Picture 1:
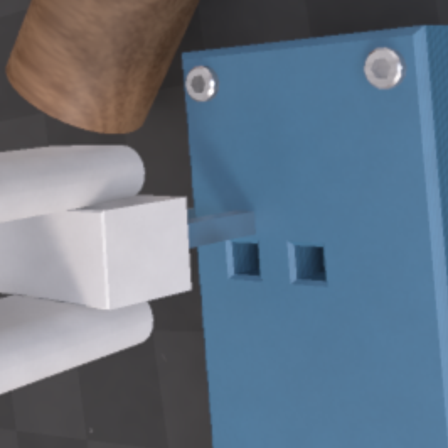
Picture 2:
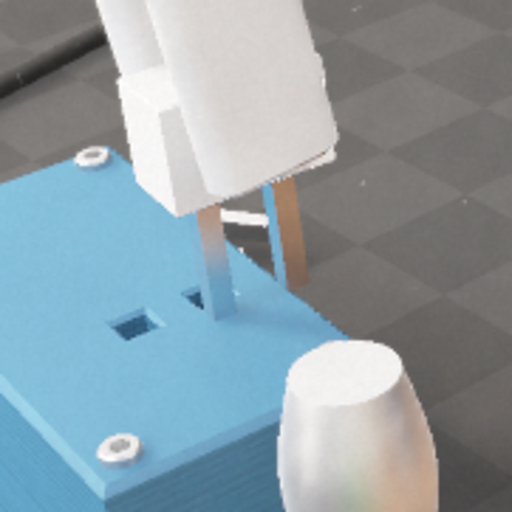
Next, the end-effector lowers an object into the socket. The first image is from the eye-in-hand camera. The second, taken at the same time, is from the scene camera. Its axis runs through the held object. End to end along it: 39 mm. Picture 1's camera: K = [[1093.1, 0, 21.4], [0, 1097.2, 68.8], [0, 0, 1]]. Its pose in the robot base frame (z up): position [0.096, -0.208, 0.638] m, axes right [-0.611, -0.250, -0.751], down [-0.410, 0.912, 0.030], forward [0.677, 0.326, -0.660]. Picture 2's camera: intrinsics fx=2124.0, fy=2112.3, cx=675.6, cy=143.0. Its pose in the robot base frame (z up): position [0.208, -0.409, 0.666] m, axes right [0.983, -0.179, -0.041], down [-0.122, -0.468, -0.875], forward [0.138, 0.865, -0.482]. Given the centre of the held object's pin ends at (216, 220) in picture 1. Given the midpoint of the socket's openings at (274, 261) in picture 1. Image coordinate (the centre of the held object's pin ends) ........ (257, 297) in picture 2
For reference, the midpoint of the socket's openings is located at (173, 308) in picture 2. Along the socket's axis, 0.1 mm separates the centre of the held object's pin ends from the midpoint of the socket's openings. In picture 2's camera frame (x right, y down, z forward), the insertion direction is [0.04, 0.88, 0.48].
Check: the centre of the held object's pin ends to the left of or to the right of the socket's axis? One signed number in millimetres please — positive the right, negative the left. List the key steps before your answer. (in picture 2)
Leading end at (257, 297), socket at (173, 308)
Gap along the axis ≈ 0.1 mm
Pushed straight in, it lands at (257, 298)
Its miss has a component of 85.0 px to the right
Scale that way ≈ 6.92 px/mm
Offset = 85.0 / 6.92 = 12.3 mm
Final answer: 12.3
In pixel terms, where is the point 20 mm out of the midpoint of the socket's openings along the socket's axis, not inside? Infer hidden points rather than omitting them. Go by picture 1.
(190, 281)
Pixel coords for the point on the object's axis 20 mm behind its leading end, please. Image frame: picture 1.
(132, 236)
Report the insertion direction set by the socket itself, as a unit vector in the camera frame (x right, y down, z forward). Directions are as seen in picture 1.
[0.75, -0.03, 0.66]
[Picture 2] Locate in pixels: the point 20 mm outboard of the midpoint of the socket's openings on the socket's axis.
(151, 191)
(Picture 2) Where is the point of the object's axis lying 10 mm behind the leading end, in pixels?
(248, 240)
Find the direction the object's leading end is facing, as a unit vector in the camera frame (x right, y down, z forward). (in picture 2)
[0.04, 0.88, 0.48]
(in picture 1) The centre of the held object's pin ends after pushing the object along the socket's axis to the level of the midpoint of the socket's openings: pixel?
(216, 219)
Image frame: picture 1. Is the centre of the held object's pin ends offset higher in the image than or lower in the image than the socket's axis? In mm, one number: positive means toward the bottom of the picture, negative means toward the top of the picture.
-8.2
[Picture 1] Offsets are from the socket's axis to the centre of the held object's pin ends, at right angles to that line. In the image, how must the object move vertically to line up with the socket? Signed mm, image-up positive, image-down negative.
-8.2 mm
